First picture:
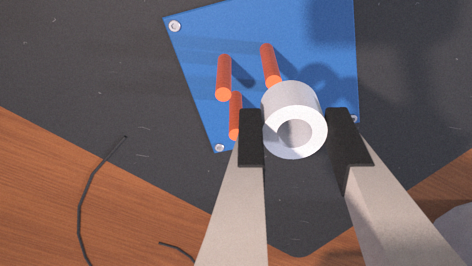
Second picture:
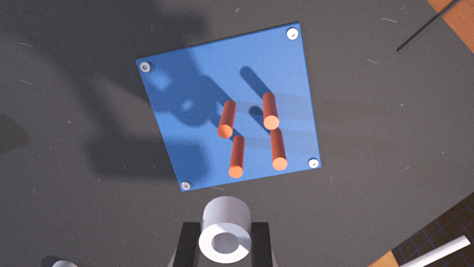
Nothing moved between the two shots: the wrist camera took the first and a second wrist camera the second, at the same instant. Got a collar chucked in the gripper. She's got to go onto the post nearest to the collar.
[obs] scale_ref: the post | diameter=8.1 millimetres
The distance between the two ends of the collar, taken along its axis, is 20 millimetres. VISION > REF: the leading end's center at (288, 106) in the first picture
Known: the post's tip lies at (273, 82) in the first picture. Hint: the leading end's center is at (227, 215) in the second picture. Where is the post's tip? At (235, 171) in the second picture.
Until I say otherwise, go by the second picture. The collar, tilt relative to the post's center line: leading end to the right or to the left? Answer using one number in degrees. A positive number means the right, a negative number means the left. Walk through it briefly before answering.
Leading end at (227, 215)
10 mm back along its center line: (226, 228)
If it were straight, that would be at (225, 228)
The difference has a component of 0.9 px to the right
At about 2.13 px/mm, that's 0.9 / 2.13 = 0.4 mm
Its back end leans asin(0.4 / 10) = 2° that way, so its leading end points to the left
Final answer: -2
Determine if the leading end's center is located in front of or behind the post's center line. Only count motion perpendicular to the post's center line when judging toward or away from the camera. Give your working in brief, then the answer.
The second picture: leading end at (227, 215), post at (235, 171)
The first picture: leading end at (288, 106), post at (273, 82)
Let g be the gap along the axis, d the offset away from the second picture's camera, and s the offset to the right in the second picture
s ≈ -1.9 mm
In the second picture it looks 21.6 mm out along the axis: 0.51 g + 0.86 d + 0.01 s = 21.6
In the first picture it looks 10.5 mm out along the axis: 0.47 g - 0.83 d - 0.3 s = 10.5
Solving: g = 32.0 mm, d = 6.2 mm
Final answer: behind
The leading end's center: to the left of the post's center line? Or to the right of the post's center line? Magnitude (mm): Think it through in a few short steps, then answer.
Leading end at (227, 215), post at (235, 171)
Gap along the axis ≈ 32.1 mm
Pushed straight on, it lands at (231, 180)
Its miss has a component of 3.2 px to the left
Scale that way ≈ 1.72 px/mm
Offset = 3.2 / 1.72 = 1.9 mm
Final answer: left, 1.9 mm
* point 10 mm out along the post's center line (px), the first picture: (276, 92)
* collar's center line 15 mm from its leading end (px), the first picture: (292, 126)
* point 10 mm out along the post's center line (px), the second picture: (234, 181)
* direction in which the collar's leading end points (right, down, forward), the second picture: [0.00, -0.42, 0.91]
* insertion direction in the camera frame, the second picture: [0.04, -0.40, 0.91]
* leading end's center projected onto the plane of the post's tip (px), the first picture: (279, 71)
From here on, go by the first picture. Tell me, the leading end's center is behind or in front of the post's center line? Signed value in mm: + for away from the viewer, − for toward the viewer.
-5.0
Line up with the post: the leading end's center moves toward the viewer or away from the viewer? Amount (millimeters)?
away, 5.0 mm
